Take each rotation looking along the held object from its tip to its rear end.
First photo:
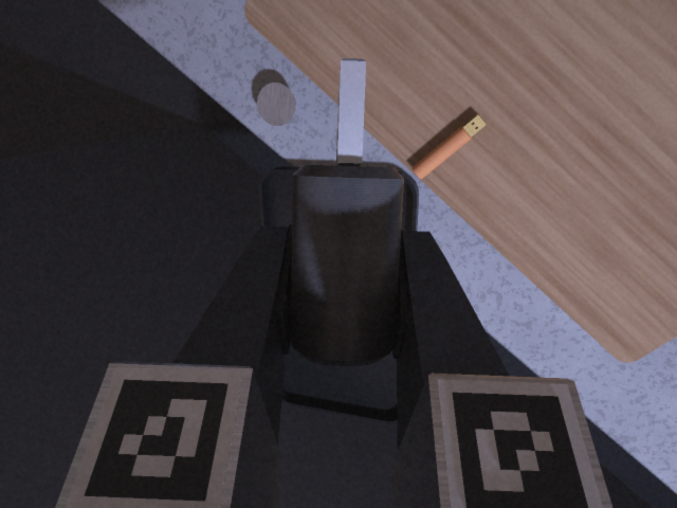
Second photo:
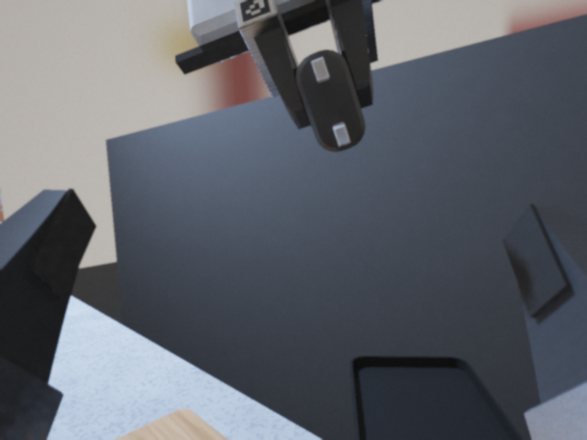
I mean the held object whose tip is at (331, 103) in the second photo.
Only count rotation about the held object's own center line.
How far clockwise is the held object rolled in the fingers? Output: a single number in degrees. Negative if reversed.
-2
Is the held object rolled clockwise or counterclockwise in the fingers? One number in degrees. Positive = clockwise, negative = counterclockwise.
-2
